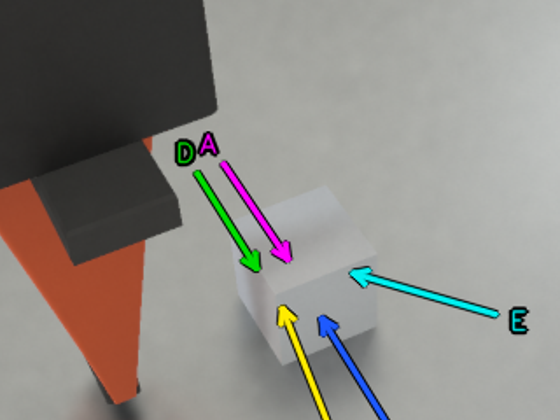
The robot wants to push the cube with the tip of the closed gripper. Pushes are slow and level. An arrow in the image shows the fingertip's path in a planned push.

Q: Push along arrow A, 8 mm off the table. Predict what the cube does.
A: It slides along with almost no turn.
